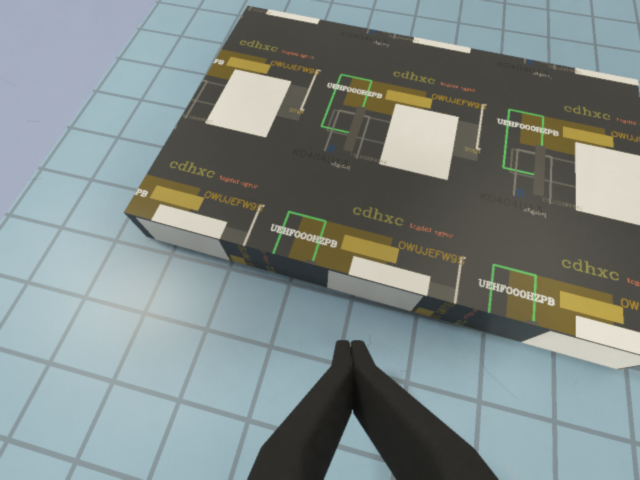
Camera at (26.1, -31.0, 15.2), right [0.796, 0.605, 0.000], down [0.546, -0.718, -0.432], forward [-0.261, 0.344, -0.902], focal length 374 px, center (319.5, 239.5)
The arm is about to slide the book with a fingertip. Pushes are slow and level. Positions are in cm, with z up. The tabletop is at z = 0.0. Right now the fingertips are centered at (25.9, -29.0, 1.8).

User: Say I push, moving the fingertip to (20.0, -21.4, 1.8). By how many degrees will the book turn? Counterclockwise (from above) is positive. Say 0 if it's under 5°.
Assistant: -21

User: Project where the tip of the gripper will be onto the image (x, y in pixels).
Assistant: (340, 142)

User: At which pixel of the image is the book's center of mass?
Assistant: (400, 155)

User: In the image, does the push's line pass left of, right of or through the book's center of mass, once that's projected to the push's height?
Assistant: Left of it

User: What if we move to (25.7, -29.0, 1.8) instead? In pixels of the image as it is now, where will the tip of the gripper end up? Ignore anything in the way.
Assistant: (343, 359)

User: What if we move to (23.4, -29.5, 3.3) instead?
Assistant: (280, 320)
